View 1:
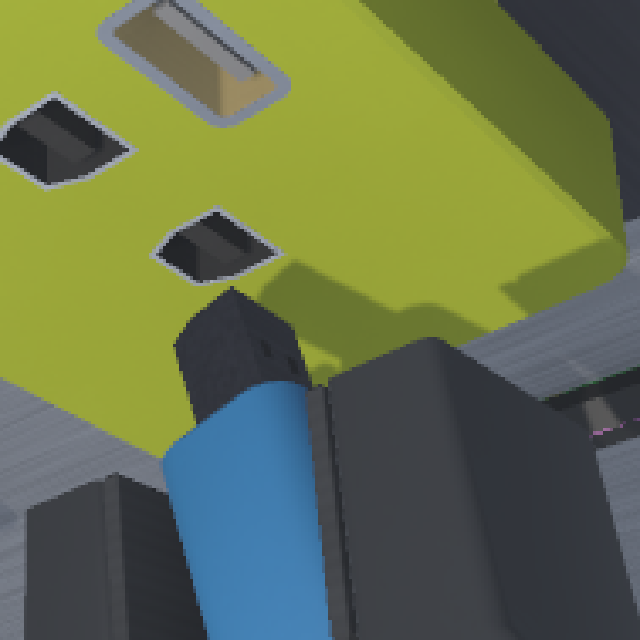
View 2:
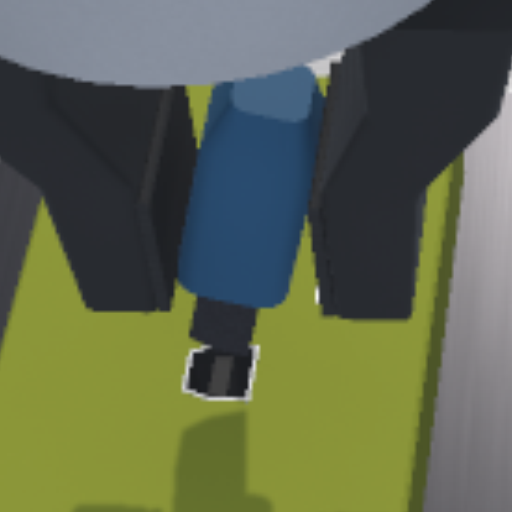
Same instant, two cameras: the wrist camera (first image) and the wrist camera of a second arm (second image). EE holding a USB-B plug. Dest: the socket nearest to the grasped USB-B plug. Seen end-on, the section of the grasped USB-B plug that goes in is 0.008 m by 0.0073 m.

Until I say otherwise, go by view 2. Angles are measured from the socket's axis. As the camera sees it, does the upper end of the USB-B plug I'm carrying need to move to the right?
No

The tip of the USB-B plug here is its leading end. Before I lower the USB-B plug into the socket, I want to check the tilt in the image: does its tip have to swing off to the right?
Yes

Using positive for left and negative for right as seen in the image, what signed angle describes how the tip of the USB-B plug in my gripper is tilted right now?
14°

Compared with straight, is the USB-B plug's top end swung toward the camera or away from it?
The top end is swung toward the camera.

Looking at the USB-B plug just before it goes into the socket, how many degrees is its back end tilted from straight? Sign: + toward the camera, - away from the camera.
+4°

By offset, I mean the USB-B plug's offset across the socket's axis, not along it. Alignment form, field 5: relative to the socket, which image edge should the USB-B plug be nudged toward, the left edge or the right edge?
Left edge
